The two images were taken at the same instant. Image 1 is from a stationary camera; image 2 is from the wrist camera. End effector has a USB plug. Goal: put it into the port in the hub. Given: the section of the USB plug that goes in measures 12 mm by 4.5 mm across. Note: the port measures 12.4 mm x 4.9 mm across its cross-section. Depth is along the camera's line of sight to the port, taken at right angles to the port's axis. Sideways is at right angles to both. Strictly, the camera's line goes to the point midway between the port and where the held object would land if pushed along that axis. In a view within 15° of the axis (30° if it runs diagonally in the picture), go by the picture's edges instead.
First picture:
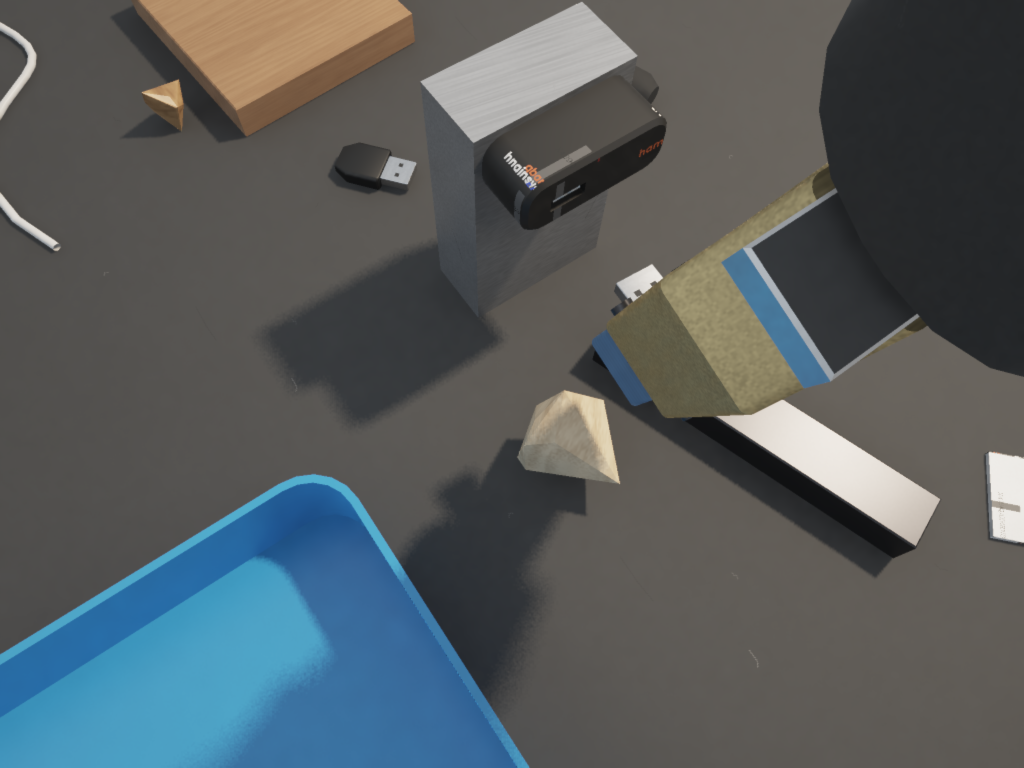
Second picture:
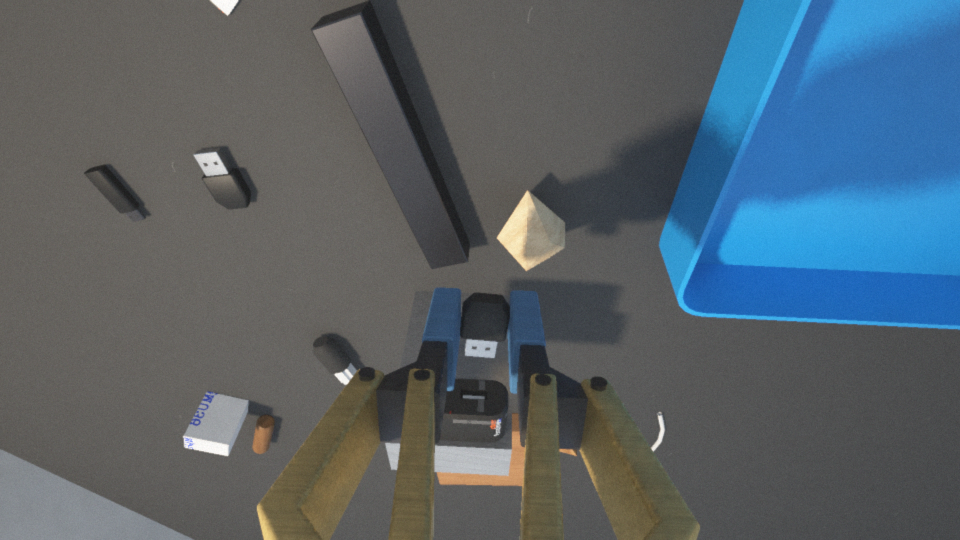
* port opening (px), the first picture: (568, 197)
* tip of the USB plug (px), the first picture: (632, 277)
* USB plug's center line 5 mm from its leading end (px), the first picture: (643, 291)
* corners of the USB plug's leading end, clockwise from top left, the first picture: (615, 282), (652, 263), (649, 272), (613, 291)
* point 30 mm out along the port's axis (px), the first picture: (633, 270)
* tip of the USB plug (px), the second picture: (479, 352)
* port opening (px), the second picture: (473, 394)
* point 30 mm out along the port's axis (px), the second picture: (474, 353)
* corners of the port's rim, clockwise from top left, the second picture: (460, 389), (487, 390), (487, 399), (459, 398)
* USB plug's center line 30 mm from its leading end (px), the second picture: (487, 301)
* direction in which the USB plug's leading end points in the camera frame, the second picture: [-0.09, 0.72, 0.68]
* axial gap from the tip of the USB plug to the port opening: 32 mm
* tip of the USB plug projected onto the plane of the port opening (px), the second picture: (478, 396)
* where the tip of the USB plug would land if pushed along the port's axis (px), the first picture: (562, 198)

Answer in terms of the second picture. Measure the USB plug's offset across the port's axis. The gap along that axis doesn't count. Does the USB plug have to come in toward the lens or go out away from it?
out

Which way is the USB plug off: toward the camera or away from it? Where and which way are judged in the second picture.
Toward the camera, 1 mm.

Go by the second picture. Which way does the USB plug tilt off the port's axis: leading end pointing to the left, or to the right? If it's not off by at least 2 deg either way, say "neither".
left

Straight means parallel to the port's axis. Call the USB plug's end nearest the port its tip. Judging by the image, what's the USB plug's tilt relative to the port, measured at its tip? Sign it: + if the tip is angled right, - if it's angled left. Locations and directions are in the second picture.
-4°
